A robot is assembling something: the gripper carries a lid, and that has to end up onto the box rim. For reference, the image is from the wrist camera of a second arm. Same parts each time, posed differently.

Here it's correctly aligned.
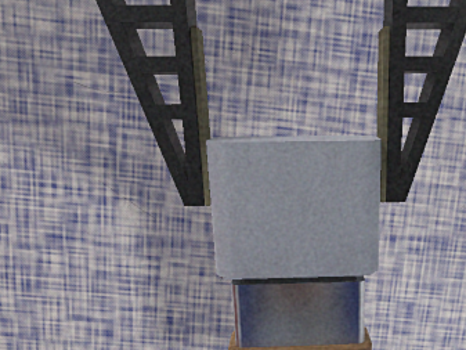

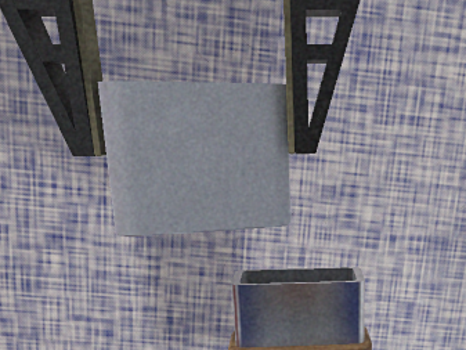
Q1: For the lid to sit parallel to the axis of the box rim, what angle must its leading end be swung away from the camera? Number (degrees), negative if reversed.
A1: 3
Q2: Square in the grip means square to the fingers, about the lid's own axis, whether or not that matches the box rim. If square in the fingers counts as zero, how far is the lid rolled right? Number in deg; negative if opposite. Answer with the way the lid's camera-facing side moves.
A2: 17
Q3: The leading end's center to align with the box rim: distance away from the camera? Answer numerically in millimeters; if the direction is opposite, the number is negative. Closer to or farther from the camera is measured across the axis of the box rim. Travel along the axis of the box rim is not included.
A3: 1
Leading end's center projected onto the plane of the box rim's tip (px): [209, 281]

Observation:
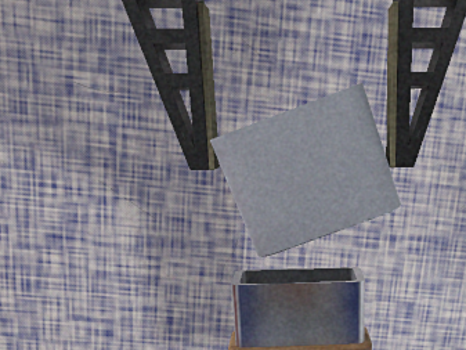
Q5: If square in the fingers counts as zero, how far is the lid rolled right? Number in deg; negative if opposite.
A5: 0
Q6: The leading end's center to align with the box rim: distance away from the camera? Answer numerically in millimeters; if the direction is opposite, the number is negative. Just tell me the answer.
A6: -9
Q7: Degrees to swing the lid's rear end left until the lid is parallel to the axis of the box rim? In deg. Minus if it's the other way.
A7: -19
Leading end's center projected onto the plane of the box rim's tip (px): [328, 262]

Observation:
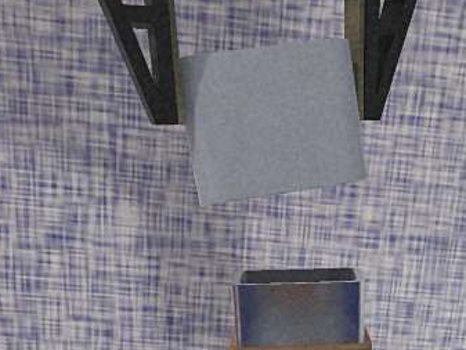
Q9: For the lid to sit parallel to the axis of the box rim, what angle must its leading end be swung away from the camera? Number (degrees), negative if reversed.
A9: 8
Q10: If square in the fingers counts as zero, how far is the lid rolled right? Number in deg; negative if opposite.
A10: -16
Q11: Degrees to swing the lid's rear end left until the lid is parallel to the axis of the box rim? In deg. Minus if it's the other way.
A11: -8
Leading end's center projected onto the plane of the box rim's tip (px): [287, 275]

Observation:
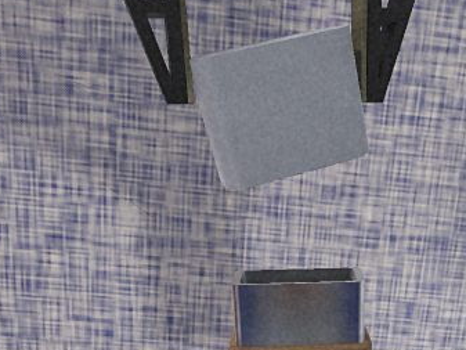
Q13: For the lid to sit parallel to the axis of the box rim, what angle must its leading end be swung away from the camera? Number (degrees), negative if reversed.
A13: -8
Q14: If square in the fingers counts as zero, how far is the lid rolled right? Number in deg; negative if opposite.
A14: 0
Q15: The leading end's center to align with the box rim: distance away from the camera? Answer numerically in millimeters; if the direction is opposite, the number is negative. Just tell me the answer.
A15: -15
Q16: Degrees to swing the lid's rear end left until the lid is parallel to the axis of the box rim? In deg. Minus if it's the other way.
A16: -11
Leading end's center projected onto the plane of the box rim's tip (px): [297, 256]

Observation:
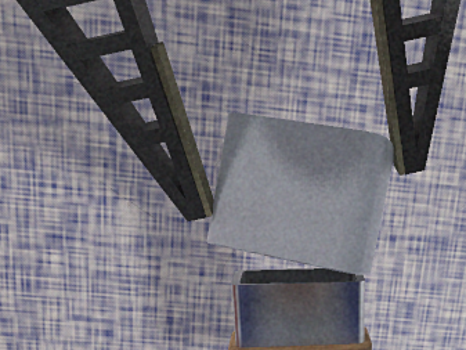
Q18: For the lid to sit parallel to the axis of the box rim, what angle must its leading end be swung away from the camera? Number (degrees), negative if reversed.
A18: 12
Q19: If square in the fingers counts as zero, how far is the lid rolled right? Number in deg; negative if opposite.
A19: -17
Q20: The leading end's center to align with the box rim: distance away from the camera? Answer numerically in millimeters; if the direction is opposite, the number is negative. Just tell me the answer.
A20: 2
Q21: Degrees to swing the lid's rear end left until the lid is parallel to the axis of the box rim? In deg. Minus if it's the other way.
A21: 12
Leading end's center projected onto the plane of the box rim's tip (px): [289, 278]

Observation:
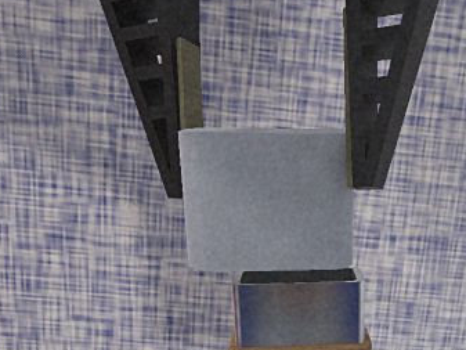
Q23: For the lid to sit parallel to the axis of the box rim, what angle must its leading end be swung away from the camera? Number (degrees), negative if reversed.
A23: 0
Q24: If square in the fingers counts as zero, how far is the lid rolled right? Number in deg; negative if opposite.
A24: 26
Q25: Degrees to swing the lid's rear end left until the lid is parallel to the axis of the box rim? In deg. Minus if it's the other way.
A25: 1
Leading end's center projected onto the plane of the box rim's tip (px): [273, 276]

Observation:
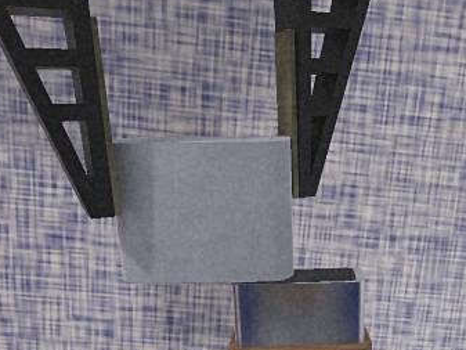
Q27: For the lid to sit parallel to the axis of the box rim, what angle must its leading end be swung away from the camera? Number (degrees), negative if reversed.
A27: 0
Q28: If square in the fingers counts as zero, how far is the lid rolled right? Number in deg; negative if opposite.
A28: -28
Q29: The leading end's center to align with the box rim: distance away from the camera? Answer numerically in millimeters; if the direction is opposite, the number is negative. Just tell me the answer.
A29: 1
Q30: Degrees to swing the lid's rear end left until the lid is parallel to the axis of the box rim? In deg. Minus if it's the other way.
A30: 0
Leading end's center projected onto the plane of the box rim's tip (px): [213, 281]
